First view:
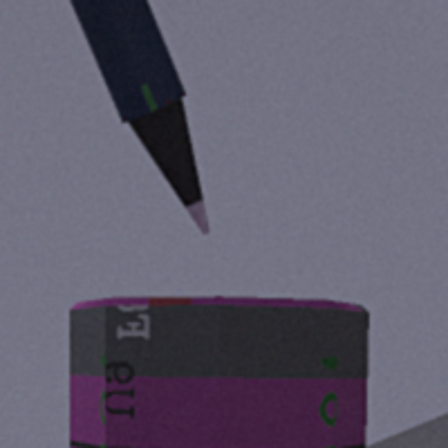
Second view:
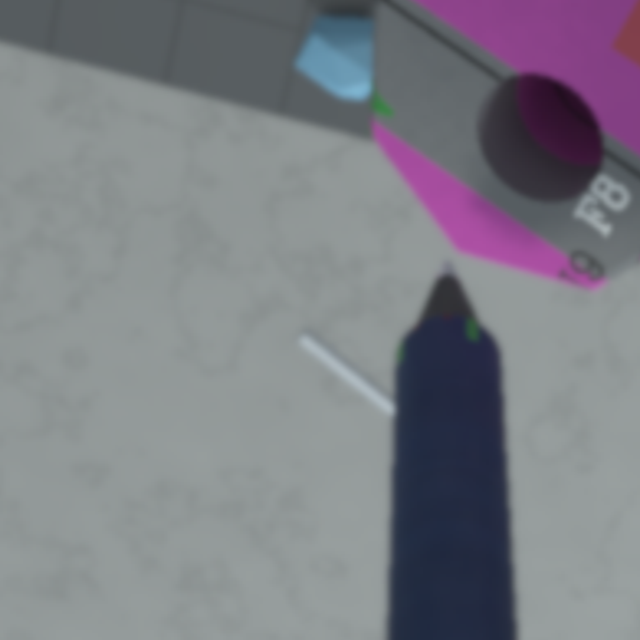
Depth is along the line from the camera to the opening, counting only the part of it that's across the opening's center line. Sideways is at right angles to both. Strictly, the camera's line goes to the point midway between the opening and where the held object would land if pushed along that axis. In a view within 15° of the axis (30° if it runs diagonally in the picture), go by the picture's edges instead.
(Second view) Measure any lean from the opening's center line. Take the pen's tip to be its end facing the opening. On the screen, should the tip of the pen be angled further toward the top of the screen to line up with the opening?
No
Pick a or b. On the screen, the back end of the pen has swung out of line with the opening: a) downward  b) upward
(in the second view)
a
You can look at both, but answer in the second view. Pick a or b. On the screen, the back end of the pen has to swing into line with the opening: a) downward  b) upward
b
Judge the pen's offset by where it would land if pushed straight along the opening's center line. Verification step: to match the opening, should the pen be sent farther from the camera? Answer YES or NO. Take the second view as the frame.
NO
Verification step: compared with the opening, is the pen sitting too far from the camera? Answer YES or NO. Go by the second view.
YES
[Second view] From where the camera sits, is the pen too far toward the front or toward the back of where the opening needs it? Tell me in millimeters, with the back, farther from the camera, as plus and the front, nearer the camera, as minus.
+10.8 mm
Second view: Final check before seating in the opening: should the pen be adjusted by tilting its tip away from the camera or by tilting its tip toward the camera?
It should be adjusted by tilting its tip 18° toward the camera.
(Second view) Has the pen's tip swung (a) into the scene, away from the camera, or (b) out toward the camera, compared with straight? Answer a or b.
a
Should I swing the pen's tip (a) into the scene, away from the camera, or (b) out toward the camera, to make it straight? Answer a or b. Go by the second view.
b
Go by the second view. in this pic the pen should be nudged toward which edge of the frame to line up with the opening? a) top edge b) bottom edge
a
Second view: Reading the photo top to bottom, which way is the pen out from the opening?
Toward the bottom
